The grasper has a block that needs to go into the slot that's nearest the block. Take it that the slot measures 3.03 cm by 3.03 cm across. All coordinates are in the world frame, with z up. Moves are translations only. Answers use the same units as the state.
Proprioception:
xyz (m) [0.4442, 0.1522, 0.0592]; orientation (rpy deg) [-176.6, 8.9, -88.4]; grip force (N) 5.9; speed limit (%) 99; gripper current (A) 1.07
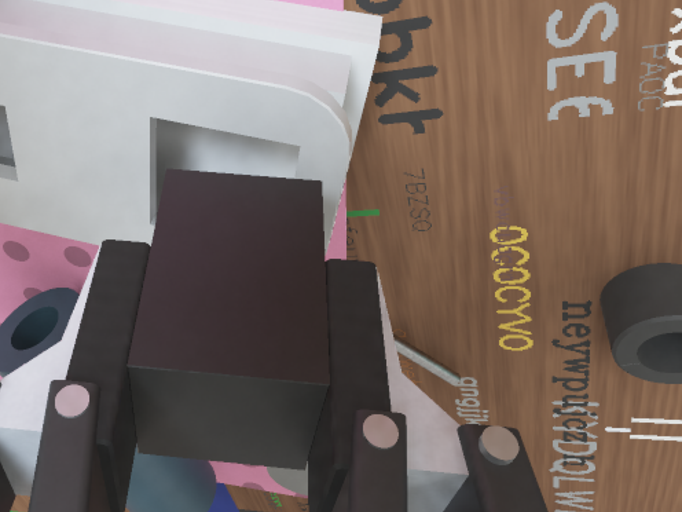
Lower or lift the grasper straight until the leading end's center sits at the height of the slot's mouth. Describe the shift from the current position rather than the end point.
[0.0000, 0.0000, -0.0107]
